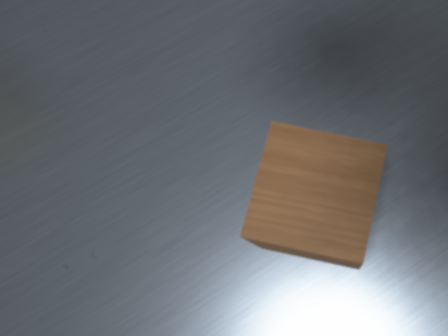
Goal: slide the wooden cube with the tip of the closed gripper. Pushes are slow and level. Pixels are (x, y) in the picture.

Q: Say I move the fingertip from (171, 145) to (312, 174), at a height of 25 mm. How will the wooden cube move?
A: It slides, and turns clockwise by about 30° (seen from above).
